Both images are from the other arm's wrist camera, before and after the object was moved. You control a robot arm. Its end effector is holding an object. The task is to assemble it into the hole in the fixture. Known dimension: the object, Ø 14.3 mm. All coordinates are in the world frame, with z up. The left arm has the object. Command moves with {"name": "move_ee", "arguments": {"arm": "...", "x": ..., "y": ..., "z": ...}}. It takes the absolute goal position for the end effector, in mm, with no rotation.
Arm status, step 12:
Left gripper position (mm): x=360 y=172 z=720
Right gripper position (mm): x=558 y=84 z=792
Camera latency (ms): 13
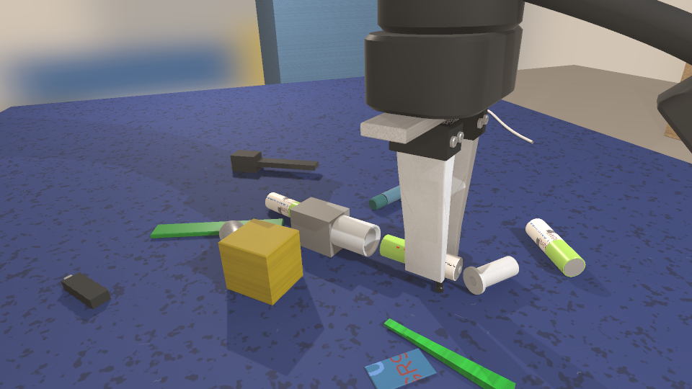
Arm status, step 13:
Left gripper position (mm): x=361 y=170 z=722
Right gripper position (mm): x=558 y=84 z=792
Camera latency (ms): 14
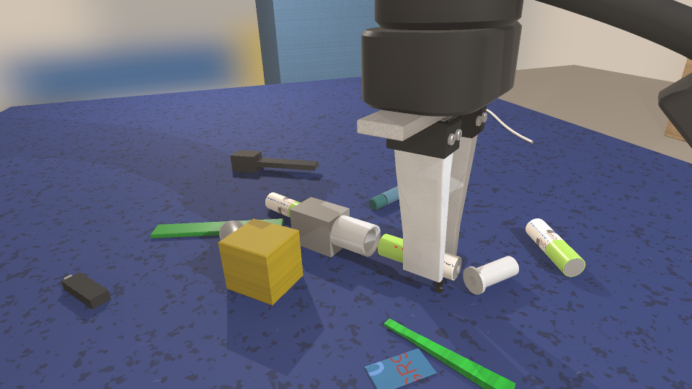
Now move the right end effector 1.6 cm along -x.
{"name": "move_ee", "arguments": {"arm": "right", "x": 542, "y": 84, "z": 792}}

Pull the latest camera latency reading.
14 ms
